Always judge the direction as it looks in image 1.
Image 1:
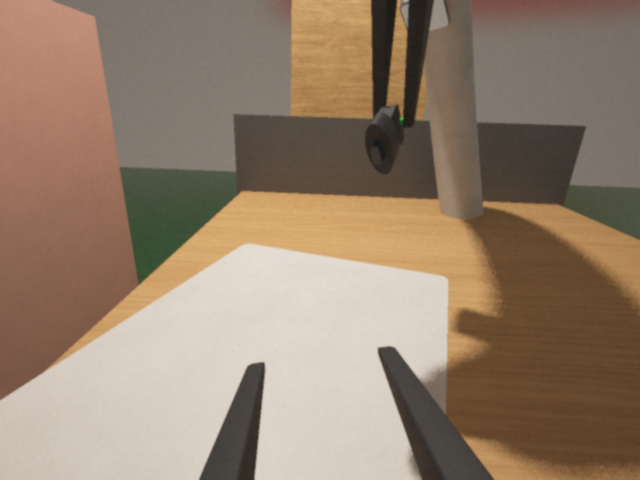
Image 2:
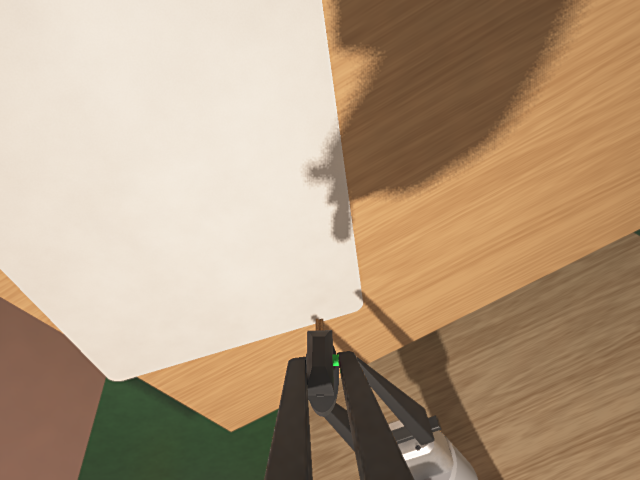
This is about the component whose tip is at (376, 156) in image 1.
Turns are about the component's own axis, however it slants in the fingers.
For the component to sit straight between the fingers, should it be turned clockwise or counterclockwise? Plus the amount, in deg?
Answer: Clockwise, 6 degrees
